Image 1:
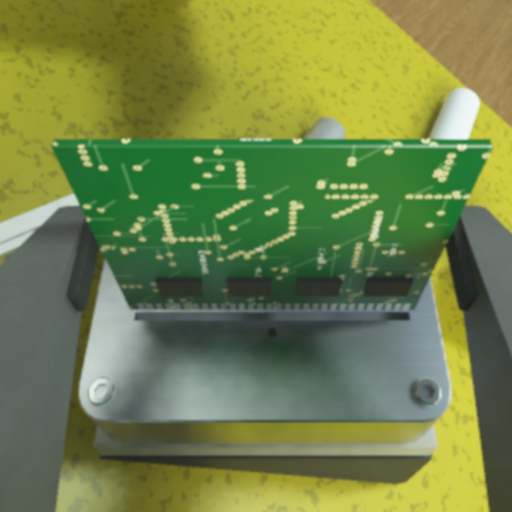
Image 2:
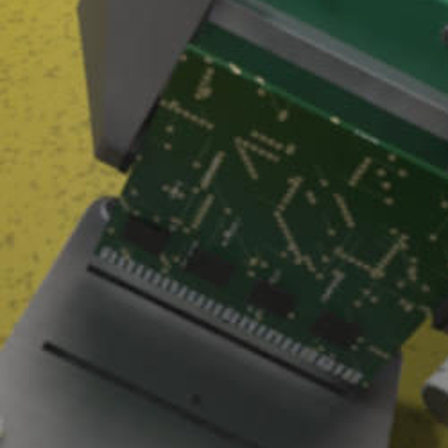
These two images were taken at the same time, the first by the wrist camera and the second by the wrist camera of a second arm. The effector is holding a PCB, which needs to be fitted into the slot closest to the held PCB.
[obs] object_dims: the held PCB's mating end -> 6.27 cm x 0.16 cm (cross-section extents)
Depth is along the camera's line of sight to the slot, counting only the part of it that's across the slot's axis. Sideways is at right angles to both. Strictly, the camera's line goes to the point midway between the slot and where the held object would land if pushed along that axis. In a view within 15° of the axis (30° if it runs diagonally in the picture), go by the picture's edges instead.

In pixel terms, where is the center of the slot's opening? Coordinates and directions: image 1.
(272, 316)
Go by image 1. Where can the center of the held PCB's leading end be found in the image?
(272, 306)
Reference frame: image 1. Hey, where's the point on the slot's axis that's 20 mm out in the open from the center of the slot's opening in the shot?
(272, 279)
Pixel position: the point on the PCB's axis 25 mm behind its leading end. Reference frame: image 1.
(272, 255)
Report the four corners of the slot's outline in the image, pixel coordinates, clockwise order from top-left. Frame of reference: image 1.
(138, 311), (405, 311), (407, 320), (137, 320)
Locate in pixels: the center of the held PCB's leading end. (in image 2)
(229, 318)
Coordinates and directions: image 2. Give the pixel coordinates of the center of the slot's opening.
(220, 332)
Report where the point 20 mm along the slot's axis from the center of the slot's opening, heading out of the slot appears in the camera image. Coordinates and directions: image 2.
(254, 281)
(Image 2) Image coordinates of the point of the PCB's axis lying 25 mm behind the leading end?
(274, 250)
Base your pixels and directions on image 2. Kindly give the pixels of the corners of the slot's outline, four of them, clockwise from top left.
(92, 264), (350, 393), (349, 400), (88, 271)
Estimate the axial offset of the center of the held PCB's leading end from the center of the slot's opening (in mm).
5.7
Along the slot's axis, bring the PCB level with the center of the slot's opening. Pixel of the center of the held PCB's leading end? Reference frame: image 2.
(220, 332)
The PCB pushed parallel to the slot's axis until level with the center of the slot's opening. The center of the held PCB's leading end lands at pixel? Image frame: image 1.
(272, 316)
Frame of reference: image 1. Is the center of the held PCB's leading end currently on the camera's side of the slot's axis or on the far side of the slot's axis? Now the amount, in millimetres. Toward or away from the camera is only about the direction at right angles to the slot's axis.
0.0 mm
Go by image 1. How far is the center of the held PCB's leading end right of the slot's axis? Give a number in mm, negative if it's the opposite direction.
0.0
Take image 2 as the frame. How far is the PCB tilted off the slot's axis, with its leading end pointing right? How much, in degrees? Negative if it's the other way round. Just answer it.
0
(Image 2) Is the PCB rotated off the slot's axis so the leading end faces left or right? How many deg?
0°
